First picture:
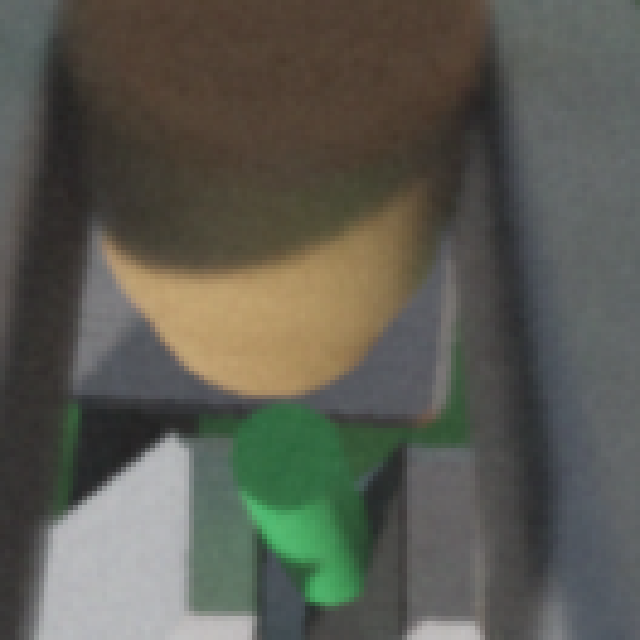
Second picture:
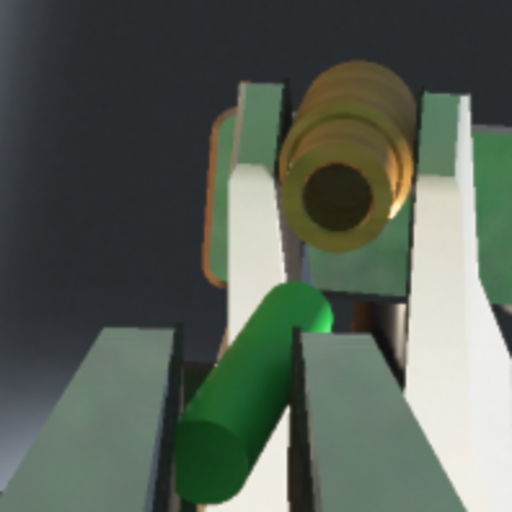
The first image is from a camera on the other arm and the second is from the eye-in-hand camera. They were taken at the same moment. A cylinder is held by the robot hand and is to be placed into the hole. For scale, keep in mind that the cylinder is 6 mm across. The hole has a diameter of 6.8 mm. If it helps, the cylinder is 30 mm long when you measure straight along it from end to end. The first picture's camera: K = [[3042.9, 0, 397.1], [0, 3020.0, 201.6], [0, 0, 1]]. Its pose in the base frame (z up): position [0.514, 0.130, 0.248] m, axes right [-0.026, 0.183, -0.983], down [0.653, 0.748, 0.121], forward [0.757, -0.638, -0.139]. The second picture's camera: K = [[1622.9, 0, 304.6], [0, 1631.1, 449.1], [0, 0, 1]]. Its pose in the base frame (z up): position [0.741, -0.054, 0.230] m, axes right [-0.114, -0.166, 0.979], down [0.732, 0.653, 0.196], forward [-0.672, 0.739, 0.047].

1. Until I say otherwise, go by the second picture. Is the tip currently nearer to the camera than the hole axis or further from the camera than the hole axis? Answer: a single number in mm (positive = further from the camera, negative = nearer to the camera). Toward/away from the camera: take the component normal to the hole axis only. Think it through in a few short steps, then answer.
Tip at (295, 316), hole at (337, 198)
Gap along the axis ≈ 32.1 mm
Pushed straight in, it lands at (327, 209)
Its miss has a component of 13.5 px further from the camera
Scale that way ≈ 9.95 px/mm
Offset = 13.5 / 9.95 = 1.4 mm
Answer: 1.4
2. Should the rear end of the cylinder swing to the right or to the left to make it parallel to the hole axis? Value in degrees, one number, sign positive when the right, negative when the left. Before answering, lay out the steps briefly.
Tip at (295, 316)
20 mm back along its center line: (238, 408)
If it were straight, that would be at (267, 411)
The difference has a component of 29.4 px to the left
At about 14.47 px/mm, that's 29.4 / 14.47 = 2.0 mm
Its rear end leans asin(2.0 / 20) = 6° that way, so its tip points to the right
Answer: 6
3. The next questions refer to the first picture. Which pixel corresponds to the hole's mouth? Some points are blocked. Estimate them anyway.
(271, 272)
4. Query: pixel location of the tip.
(285, 457)
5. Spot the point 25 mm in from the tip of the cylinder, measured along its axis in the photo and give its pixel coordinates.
(324, 543)
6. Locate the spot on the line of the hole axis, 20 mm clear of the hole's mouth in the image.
(269, 381)
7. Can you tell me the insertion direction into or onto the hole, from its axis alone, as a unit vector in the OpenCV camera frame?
[0.04, -0.29, -0.95]
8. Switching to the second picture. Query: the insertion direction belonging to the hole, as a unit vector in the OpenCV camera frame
[0.09, -0.40, 0.91]
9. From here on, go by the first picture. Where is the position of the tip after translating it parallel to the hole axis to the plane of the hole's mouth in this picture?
(292, 299)
